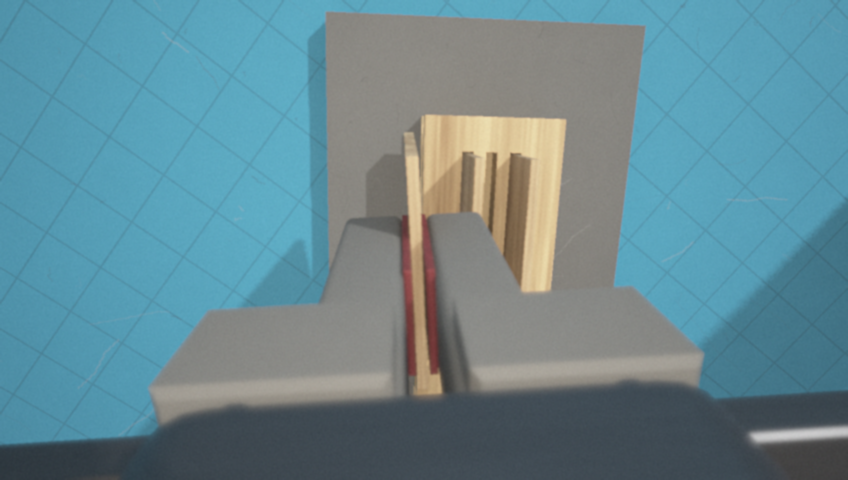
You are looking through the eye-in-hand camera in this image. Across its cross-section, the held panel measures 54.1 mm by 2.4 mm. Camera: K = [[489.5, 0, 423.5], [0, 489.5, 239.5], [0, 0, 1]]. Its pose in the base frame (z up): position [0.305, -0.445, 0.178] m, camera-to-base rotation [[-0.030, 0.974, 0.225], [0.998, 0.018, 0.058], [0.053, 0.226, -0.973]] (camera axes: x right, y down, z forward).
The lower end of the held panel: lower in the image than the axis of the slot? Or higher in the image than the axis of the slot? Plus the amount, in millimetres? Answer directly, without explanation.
6.6 mm higher
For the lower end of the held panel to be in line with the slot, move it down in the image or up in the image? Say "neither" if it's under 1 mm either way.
down
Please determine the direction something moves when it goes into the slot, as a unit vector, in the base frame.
[0.00, 0.00, -1.00]
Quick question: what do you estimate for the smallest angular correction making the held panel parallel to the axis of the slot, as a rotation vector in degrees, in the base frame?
[0, -7, 0]
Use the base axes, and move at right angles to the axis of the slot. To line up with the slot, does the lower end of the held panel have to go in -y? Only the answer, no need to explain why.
no
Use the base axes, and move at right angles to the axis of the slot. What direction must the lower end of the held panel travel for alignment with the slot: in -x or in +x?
+x
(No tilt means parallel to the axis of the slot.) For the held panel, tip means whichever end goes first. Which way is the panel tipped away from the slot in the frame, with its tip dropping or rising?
rising
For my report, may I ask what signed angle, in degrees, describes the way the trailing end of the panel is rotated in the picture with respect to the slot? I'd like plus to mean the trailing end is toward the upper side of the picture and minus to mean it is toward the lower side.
-7°
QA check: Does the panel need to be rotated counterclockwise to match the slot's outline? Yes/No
No
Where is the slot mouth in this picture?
[486, 242]
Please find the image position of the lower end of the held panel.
[413, 229]
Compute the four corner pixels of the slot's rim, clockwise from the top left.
[486, 152], [497, 152], [486, 325], [476, 325]
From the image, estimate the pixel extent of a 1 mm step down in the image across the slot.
3.1
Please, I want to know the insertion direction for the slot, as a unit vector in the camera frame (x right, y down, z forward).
[-0.05, -0.23, 0.97]
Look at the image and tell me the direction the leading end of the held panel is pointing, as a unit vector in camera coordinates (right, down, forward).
[-0.05, -0.34, 0.94]
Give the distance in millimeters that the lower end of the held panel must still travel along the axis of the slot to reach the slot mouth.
10.2 mm
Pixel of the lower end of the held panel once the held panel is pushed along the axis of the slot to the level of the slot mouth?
[412, 222]
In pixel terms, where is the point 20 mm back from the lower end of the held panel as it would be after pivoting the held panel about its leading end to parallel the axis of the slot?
[415, 245]
